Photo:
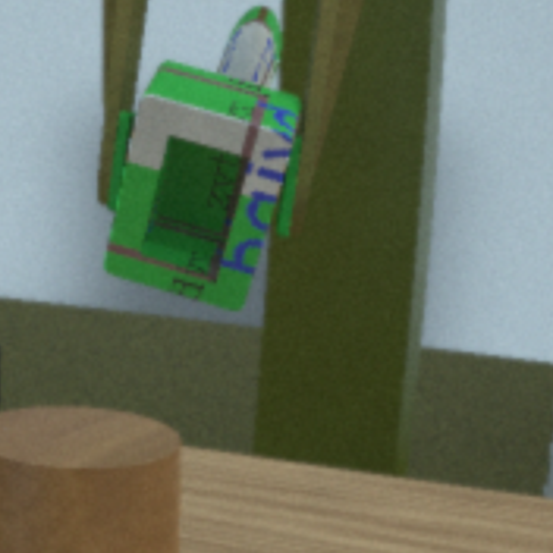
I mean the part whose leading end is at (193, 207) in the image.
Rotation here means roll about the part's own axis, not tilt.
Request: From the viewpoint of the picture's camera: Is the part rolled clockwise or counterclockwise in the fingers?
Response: clockwise
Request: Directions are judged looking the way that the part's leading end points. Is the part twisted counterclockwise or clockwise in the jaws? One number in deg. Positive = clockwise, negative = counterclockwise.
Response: -7
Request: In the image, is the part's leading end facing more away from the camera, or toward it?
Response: toward
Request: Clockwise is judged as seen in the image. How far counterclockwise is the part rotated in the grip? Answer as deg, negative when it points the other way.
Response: -7
